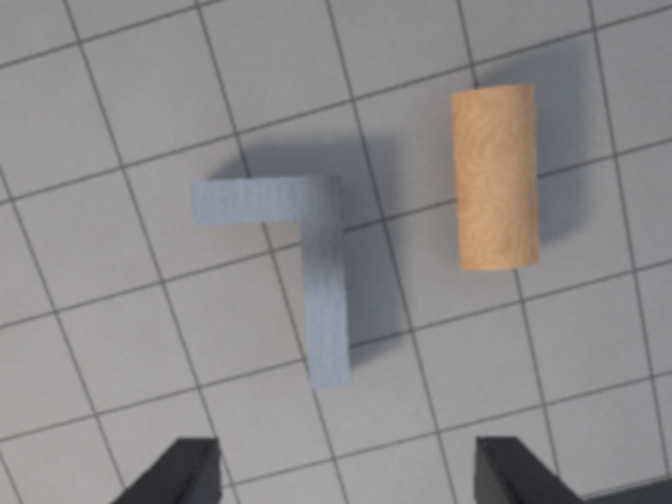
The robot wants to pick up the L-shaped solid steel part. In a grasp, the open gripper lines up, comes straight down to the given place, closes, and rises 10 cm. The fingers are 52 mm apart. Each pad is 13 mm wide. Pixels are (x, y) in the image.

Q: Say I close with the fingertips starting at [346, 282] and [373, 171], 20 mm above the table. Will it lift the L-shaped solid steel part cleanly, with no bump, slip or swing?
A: No
